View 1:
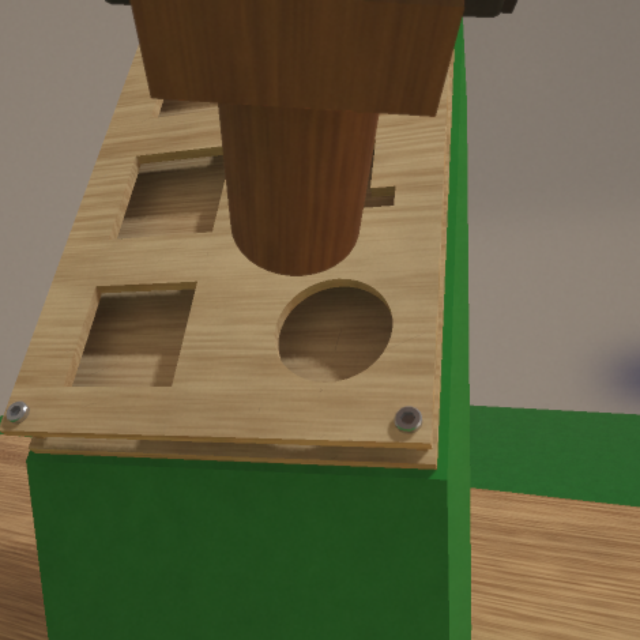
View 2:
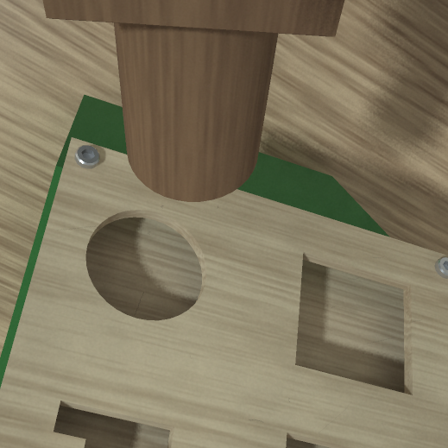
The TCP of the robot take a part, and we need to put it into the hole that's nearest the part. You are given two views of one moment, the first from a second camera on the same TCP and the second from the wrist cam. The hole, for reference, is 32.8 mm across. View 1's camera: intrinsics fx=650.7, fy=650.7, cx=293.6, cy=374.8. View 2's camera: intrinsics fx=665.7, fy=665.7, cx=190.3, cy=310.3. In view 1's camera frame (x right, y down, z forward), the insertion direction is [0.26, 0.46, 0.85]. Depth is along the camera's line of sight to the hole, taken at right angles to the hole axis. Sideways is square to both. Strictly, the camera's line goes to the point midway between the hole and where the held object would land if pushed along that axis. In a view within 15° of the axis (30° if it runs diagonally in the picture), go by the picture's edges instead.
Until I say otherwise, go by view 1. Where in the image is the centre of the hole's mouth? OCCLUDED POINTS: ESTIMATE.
[332, 328]
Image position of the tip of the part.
[295, 229]
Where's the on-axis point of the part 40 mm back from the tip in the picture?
[300, 62]
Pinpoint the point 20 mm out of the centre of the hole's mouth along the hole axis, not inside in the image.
[314, 285]
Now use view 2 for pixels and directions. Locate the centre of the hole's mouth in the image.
[147, 263]
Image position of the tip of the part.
[192, 154]
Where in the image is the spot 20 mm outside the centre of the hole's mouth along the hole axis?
[168, 224]
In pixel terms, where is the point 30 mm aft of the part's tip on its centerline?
[196, 36]
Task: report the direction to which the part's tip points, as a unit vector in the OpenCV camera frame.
[-0.02, 0.45, 0.89]
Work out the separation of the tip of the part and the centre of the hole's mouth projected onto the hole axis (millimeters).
43.8 mm
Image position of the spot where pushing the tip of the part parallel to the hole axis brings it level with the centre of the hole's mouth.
[142, 254]
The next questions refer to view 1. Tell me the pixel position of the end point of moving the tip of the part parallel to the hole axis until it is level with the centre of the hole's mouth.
[338, 335]
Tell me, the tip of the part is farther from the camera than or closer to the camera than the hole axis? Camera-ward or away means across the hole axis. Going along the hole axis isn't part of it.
Closer
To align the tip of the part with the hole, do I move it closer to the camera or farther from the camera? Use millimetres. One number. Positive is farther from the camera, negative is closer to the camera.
+2.9
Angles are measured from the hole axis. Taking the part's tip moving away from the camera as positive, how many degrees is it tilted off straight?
7°
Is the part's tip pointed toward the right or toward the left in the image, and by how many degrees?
Toward the left, 15°
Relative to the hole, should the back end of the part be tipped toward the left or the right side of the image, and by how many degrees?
Toward the left side, 15 degrees
